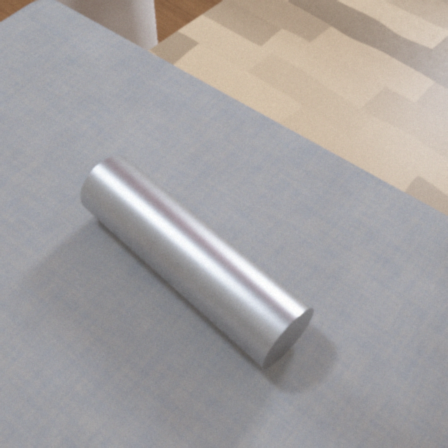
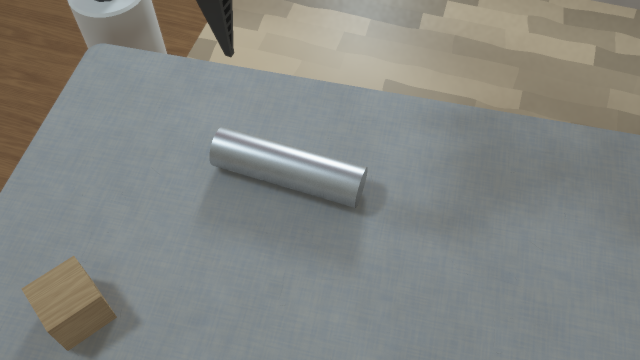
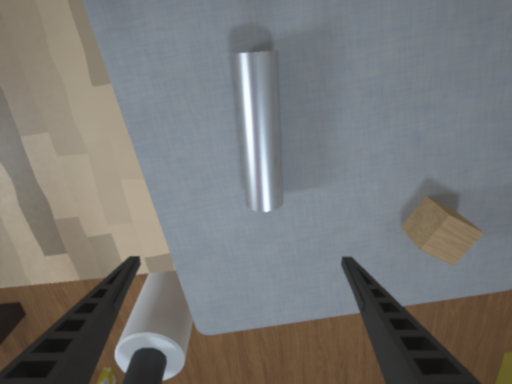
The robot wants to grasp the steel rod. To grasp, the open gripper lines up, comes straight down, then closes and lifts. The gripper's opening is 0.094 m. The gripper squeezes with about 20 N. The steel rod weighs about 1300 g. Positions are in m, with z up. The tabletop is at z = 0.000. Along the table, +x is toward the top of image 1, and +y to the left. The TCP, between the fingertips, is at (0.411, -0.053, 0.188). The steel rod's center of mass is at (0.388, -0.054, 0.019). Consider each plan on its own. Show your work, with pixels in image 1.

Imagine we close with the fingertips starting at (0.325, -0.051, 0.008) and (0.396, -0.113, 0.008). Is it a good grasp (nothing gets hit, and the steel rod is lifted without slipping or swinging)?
Open fingertips: (181, 372) and (295, 253)
Their height above the table: 0.008 m
Way in: clear.
The fingers overlap it by 0.030 m from their tips.
Width at the pads: 0.038 m
Once gripped, the pads press on it head-on.
Weight: about 1300 g
Center of mass: (190, 254), 0.039 m horizontally from the middle of where it's gripped
That's more twist than the pads can resist.
Answer: No

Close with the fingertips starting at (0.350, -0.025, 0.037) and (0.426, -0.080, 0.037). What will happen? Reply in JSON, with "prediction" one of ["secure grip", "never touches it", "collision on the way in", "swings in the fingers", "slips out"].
Open fingertips: (126, 301) and (237, 180)
Their height above the table: 0.037 m
Way in: clear.
The fingers overlap it by 0.002 m from their tips.
They meet a corner or a slope.
That's too steep for friction to hold.
Answer: {"prediction": "slips out"}
